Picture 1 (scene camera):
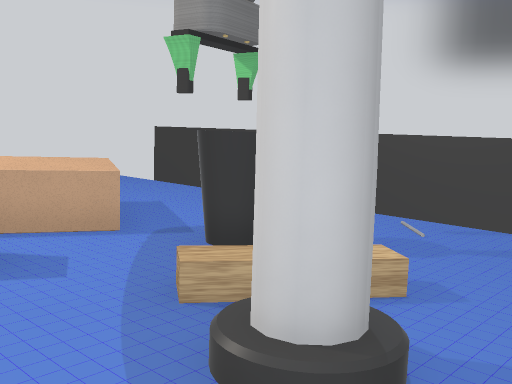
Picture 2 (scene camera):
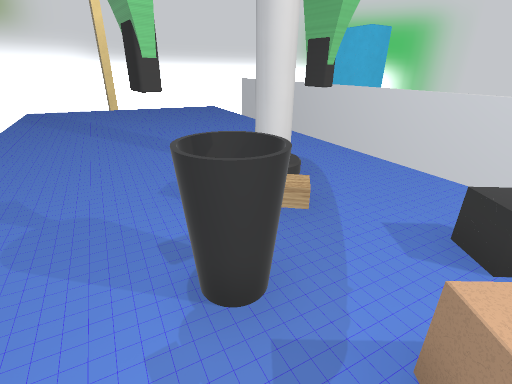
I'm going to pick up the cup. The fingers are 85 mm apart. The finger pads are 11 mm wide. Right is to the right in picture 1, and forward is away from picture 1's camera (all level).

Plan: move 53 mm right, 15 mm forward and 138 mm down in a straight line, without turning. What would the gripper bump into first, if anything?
The cup
